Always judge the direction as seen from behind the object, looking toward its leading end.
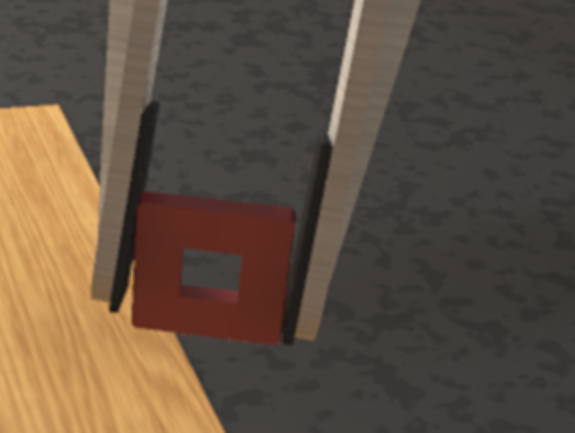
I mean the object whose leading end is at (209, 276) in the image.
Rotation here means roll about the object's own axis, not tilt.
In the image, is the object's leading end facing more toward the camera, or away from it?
Toward
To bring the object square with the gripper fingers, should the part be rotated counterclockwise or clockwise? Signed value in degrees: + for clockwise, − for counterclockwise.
-4.5
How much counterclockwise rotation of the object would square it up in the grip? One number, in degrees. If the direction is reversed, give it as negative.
4.5
